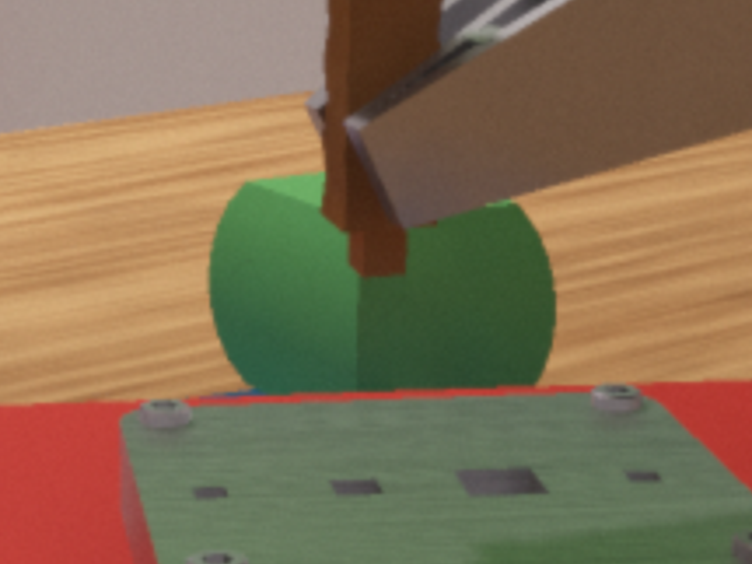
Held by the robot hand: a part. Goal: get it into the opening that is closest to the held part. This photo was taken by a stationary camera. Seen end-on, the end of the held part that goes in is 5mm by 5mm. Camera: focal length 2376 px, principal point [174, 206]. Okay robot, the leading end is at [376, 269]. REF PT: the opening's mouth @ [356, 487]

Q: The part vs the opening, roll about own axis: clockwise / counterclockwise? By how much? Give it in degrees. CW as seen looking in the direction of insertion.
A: Unclear from this view: somewhere between 22 degrees clockwise and 14 degrees counterclockwise. I'd look again from closer, or from another side.
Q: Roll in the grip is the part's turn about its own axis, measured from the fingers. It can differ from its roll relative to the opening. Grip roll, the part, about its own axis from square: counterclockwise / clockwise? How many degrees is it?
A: Can't tell exactly from this view: probably between 13 degrees clockwise and 23 degrees counterclockwise. I'd look again from closer, or from another side.
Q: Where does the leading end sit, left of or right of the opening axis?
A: right
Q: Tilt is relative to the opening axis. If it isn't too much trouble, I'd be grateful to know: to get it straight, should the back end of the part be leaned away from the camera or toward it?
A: Away
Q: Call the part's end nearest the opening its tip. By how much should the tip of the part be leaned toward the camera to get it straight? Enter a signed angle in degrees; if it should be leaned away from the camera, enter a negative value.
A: 4°
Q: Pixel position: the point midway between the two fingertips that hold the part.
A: [352, 165]
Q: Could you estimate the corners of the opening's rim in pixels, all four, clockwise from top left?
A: [329, 480], [375, 478], [384, 494], [337, 496]
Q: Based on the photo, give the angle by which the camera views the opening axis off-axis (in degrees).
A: 71 degrees
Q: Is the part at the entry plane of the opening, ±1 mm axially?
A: no
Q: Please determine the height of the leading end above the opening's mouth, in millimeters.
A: 25 mm
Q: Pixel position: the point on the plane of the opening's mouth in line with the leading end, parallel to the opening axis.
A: [373, 486]
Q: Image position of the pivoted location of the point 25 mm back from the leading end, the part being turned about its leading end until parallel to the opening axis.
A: [379, 42]
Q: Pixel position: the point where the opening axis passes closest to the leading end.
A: [359, 270]
